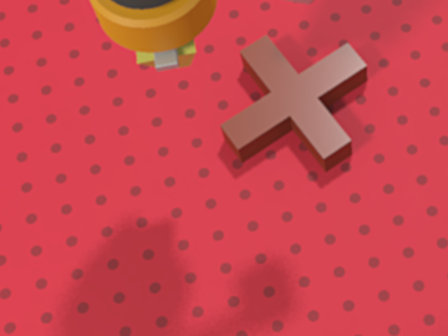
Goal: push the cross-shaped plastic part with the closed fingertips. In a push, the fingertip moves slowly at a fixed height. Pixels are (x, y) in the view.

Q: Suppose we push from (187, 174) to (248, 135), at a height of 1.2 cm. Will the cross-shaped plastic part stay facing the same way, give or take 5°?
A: Yes.
